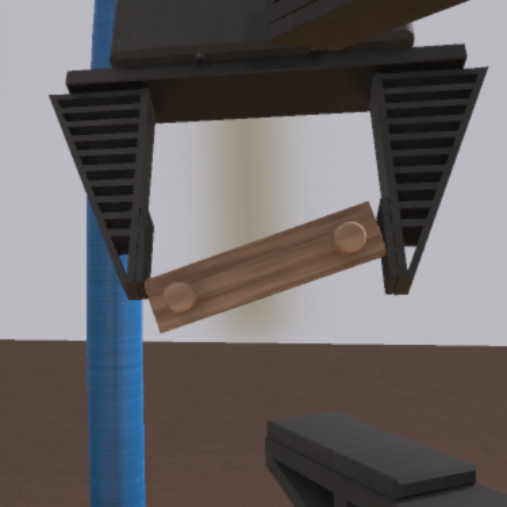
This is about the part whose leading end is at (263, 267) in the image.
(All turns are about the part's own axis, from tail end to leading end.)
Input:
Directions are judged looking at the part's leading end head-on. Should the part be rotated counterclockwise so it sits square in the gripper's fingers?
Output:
no
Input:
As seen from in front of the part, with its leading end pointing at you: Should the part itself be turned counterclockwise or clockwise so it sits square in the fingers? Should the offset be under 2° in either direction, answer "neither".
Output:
clockwise
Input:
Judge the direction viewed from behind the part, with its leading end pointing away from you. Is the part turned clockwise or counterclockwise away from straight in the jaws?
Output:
clockwise
